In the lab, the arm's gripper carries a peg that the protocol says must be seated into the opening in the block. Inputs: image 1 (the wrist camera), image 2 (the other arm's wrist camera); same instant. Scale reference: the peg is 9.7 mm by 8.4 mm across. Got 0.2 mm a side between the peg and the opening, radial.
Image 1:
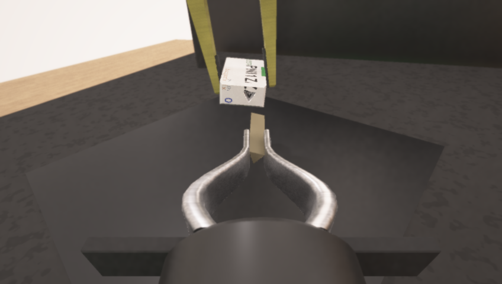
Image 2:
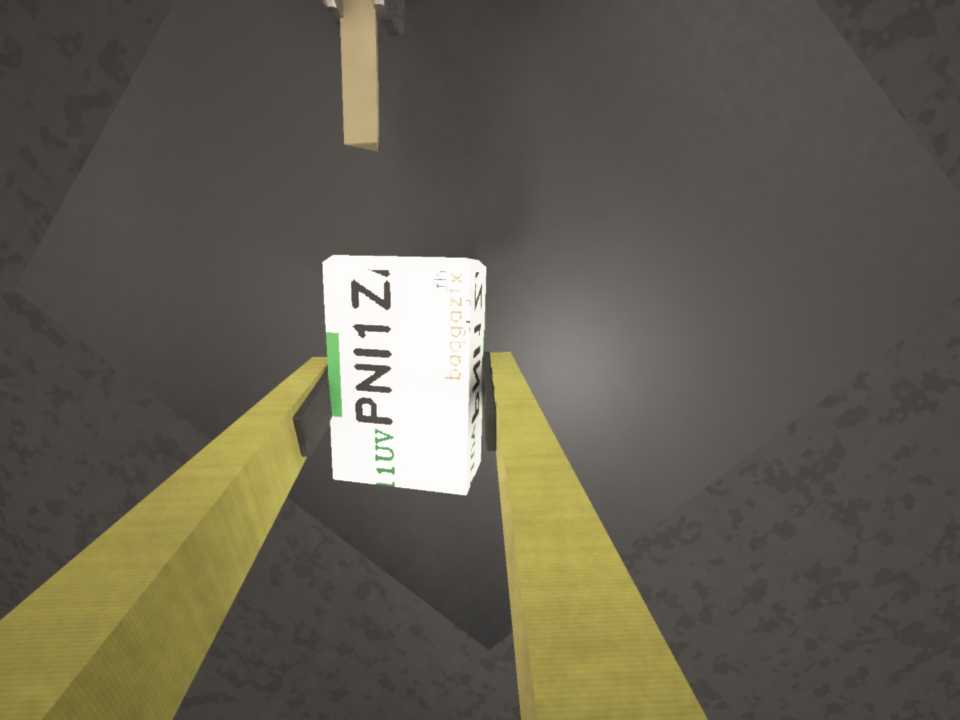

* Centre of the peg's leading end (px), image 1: [256, 117]
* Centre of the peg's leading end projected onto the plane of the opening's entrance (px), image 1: [256, 99]
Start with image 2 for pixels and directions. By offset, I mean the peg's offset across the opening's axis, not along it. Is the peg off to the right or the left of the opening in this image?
The left
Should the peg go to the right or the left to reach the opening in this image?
The right
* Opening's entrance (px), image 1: [249, 95]
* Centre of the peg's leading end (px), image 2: [367, 146]
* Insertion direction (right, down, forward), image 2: [-0.03, 0.98, 0.20]
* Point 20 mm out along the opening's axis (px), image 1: [248, 107]
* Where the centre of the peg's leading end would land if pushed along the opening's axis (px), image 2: [369, 257]
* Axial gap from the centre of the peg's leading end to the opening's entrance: 27.5 mm
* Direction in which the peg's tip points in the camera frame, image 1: [0.03, -0.58, 0.81]
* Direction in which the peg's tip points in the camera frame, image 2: [-0.04, 0.97, 0.24]
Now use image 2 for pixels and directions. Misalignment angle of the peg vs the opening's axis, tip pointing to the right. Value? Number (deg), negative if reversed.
0
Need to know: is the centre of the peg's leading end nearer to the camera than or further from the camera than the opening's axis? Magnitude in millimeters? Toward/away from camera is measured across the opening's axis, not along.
Further, 5.3 mm
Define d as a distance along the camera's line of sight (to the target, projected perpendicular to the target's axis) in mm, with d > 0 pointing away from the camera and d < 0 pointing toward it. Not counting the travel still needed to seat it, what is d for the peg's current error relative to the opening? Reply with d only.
5.3
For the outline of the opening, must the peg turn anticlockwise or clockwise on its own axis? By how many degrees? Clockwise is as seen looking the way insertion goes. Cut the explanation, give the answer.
Anticlockwise, 9°
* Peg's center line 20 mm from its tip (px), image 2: [365, 57]
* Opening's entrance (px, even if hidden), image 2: [387, 257]
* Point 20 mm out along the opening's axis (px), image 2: [386, 174]
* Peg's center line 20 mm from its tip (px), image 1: [256, 132]
